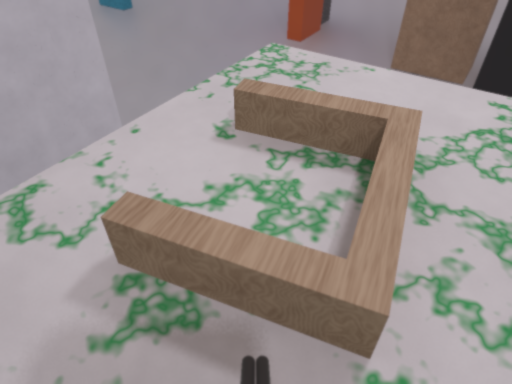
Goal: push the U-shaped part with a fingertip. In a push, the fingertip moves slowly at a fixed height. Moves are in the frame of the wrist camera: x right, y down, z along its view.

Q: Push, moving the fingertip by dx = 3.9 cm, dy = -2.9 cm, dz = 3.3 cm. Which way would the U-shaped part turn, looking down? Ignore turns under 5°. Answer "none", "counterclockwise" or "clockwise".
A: counterclockwise
